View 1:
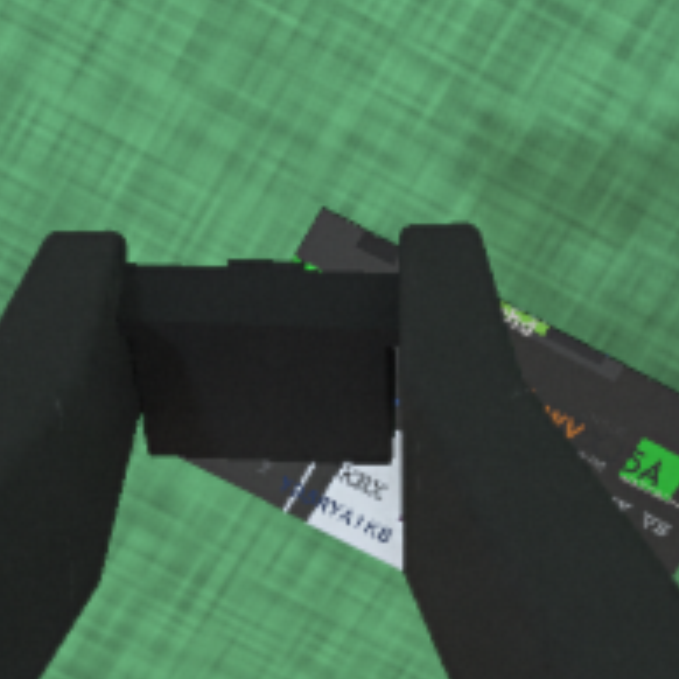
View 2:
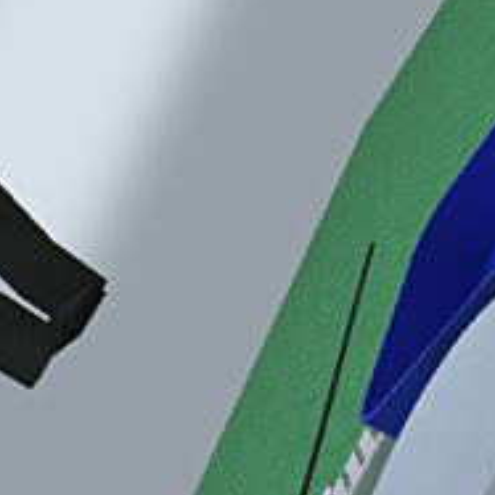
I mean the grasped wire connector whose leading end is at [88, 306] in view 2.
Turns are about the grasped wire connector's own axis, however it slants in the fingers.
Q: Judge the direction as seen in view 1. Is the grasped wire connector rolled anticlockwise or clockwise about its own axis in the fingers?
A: Clockwise

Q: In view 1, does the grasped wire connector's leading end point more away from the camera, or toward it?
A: Away

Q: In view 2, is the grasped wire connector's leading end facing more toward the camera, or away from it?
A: Toward

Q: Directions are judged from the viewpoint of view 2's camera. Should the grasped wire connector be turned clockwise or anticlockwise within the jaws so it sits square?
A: Clockwise

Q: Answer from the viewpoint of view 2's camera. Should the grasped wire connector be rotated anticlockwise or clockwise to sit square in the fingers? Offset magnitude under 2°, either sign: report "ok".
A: Clockwise
